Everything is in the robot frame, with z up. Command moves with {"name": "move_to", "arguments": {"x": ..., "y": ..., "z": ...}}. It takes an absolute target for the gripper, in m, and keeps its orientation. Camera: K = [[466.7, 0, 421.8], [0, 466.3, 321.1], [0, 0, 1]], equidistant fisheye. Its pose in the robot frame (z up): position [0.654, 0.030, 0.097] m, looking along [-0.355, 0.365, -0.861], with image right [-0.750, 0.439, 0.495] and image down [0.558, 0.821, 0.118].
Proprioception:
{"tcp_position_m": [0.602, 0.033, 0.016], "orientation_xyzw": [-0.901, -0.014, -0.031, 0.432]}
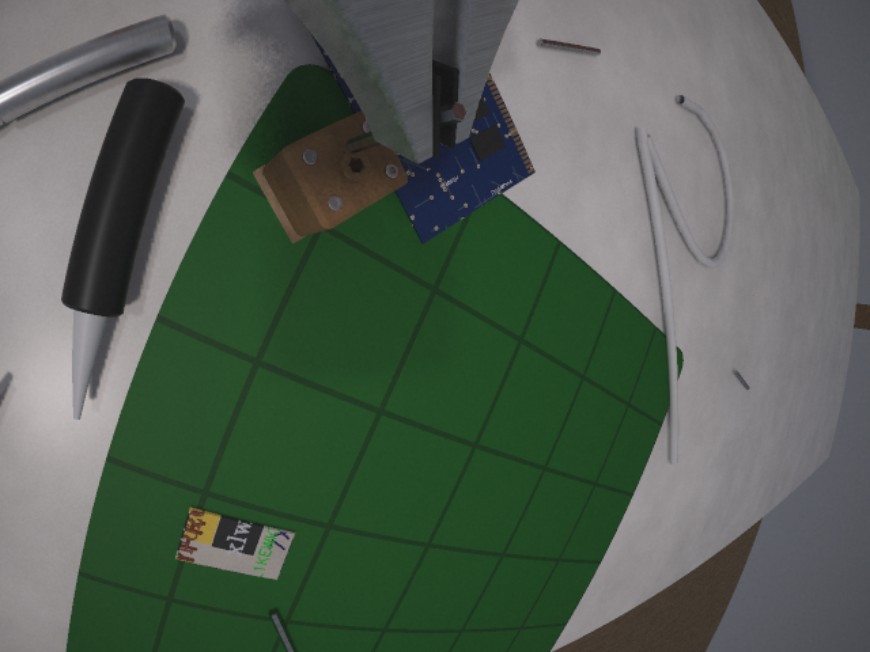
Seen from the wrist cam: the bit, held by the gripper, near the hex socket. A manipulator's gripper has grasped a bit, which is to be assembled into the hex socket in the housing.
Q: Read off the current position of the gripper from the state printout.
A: [0.602, 0.033, 0.016]
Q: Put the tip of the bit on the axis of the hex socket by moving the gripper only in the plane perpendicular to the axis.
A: {"name": "move_to", "arguments": {"x": 0.601, "y": 0.038, "z": 0.016}}
